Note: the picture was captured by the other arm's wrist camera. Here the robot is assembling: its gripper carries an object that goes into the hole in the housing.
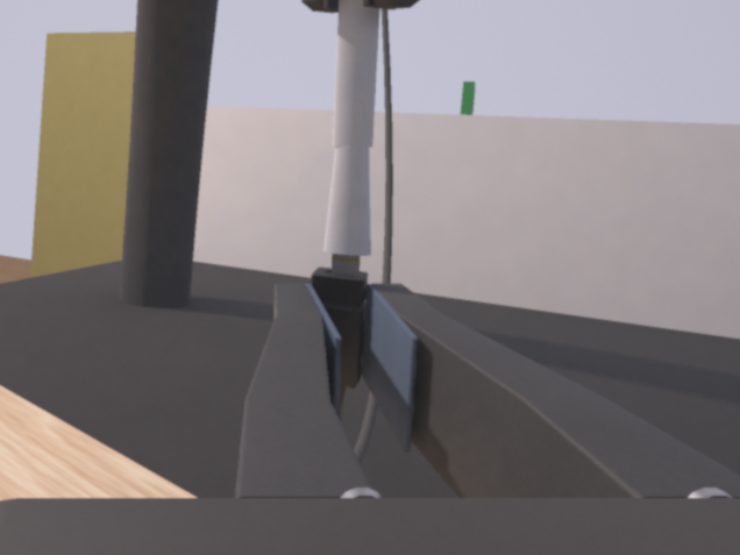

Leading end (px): (345, 273)
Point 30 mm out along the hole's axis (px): (346, 144)
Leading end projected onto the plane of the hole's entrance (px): (345, 273)

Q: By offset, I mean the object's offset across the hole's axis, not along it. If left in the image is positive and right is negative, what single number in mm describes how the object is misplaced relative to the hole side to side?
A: -1 mm

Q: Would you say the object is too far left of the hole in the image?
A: No

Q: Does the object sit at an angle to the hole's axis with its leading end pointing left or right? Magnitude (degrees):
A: 0 deg

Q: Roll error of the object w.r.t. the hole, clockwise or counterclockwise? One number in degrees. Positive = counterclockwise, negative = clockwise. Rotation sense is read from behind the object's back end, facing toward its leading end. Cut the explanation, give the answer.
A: 0
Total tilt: 0 deg
